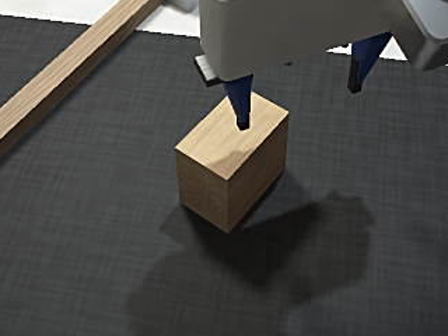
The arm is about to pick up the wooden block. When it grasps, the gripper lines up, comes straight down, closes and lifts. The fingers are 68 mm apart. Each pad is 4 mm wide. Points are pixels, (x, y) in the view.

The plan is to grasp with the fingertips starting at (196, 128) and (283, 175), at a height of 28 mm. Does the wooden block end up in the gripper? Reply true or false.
true
